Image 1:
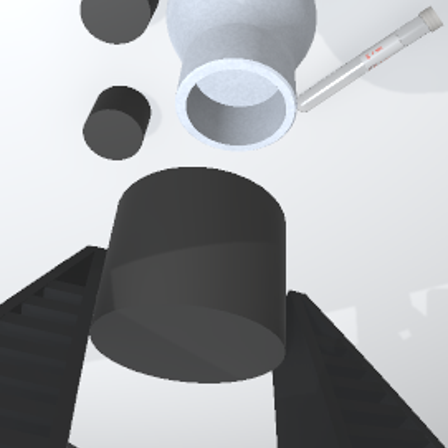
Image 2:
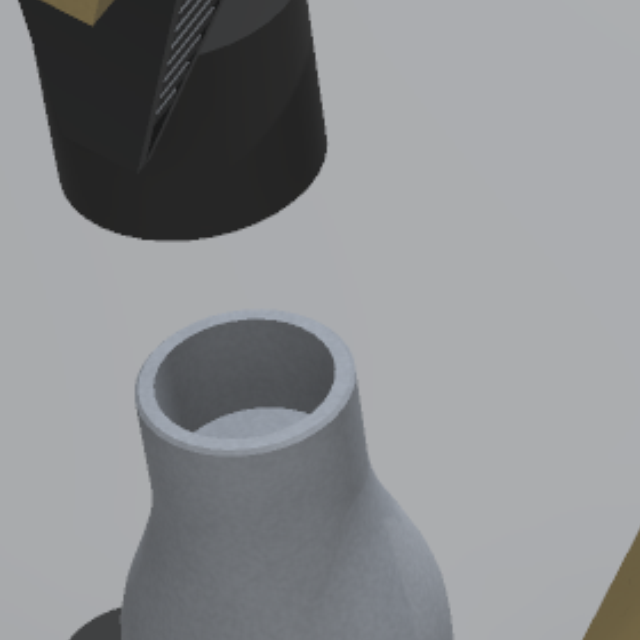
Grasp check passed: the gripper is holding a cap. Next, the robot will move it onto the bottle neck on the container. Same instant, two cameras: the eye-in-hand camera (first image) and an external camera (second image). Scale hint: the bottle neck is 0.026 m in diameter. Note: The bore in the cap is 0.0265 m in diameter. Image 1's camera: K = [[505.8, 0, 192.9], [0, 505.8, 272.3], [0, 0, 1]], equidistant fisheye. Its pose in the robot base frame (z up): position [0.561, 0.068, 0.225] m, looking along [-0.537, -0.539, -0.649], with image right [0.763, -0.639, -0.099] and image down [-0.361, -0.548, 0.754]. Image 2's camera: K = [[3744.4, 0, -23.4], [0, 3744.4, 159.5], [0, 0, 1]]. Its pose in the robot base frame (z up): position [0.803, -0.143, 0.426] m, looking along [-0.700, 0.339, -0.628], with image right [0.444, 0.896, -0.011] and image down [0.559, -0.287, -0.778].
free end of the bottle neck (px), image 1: (235, 109)
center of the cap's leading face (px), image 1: (200, 223)
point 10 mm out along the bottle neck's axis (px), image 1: (233, 141)
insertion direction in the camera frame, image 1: [0.10, -0.85, 0.52]
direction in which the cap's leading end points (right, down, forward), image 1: [0.10, -0.85, 0.52]
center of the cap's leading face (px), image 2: (192, 157)
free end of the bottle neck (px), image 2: (244, 378)
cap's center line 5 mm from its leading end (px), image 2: (186, 122)
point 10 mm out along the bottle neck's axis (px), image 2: (233, 312)
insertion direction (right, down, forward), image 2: [0.17, 0.79, 0.59]
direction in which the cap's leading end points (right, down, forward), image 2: [0.17, 0.79, 0.59]
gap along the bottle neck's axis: 28.6 mm
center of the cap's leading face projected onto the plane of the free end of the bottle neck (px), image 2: (224, 349)
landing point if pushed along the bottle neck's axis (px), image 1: (212, 119)

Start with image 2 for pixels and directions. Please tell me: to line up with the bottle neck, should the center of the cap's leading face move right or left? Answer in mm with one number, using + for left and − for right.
-1.7

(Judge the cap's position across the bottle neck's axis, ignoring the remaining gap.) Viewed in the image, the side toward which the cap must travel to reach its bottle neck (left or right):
Right

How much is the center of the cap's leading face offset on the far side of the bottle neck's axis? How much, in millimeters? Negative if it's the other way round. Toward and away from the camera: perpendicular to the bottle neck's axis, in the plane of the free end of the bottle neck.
5.7

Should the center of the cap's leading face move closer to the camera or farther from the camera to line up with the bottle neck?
closer

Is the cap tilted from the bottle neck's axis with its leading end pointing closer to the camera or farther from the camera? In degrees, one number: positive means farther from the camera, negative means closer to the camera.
0

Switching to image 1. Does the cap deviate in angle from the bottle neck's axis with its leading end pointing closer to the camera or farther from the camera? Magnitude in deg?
0°
